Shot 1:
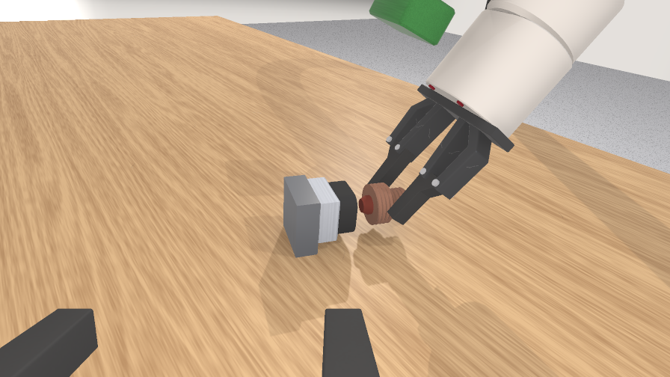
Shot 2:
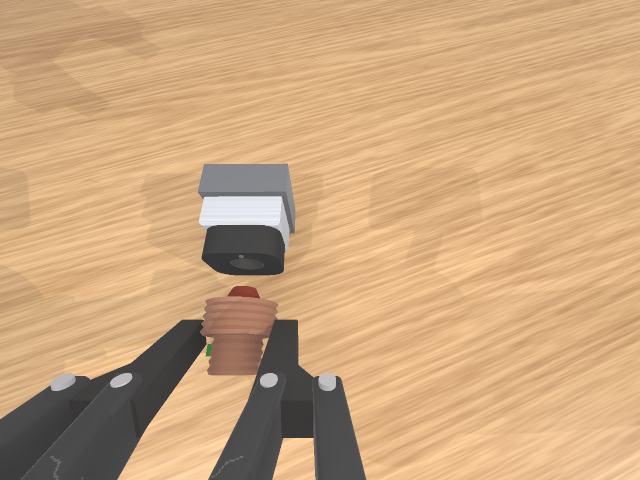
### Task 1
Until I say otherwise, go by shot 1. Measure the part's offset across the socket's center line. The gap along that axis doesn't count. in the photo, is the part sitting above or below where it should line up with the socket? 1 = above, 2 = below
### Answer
2

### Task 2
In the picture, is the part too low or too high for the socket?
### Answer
It's too low in the picture.

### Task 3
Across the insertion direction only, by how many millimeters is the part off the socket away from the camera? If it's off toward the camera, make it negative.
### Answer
+1.1 mm
